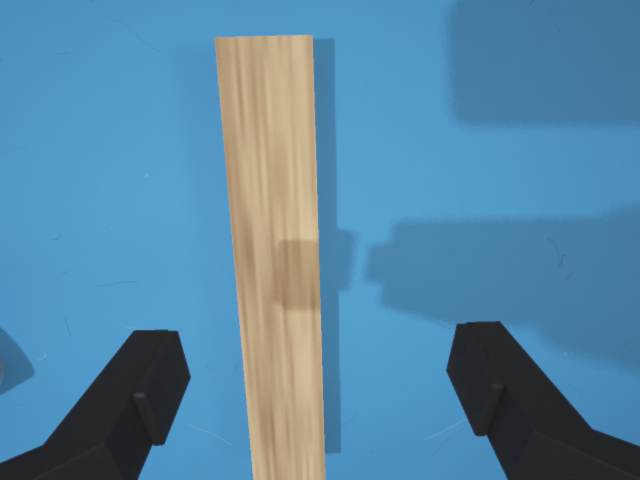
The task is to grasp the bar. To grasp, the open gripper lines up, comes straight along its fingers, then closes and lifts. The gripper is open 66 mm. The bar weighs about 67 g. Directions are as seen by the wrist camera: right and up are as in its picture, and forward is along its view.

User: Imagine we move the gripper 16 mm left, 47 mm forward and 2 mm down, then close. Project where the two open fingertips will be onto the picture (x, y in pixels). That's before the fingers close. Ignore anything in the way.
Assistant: (194, 317) and (362, 313)

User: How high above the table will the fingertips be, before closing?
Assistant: 26 mm

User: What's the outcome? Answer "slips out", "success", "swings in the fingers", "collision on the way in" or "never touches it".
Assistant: never touches it
